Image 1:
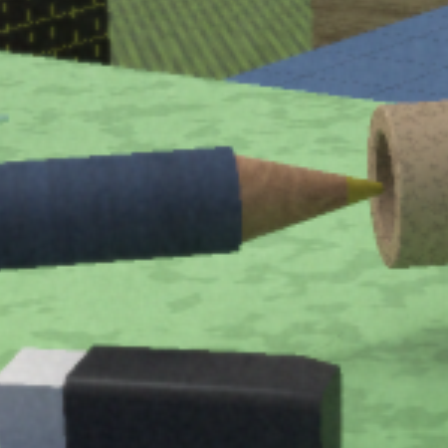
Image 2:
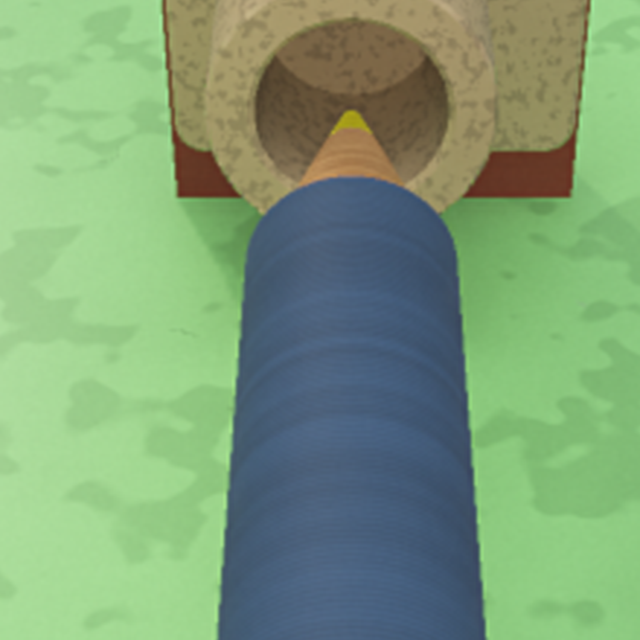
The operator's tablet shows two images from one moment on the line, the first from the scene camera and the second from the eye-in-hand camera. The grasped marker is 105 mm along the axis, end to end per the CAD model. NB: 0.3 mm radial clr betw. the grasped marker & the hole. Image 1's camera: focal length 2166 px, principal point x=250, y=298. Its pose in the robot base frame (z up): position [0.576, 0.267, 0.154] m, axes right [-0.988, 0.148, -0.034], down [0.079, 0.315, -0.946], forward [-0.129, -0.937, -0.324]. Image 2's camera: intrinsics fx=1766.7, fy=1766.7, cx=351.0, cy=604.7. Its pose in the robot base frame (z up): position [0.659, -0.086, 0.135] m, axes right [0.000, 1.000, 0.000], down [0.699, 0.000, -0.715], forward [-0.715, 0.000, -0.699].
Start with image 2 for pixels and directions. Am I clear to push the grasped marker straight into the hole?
Yes. It's lined up and straight, so push it straight in.

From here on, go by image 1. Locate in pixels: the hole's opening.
x=383, y=187

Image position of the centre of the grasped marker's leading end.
x=382, y=188

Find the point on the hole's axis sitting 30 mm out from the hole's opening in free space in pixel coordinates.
x=210, y=200

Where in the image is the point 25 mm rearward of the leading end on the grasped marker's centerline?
x=239, y=198

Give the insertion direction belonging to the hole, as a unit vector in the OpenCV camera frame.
[0.99, -0.08, 0.13]

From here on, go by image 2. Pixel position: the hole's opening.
x=351, y=116

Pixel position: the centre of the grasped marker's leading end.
x=351, y=119

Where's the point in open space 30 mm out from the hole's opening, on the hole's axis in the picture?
x=351, y=295

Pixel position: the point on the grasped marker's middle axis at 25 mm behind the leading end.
x=351, y=264

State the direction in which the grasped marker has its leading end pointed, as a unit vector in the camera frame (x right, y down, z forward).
[0.00, -0.70, 0.72]

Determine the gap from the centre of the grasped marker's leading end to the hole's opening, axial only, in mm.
0.1

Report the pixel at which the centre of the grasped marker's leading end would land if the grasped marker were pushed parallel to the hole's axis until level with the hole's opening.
x=351, y=118

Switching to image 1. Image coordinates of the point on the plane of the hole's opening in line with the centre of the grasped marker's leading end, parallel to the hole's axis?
x=383, y=188
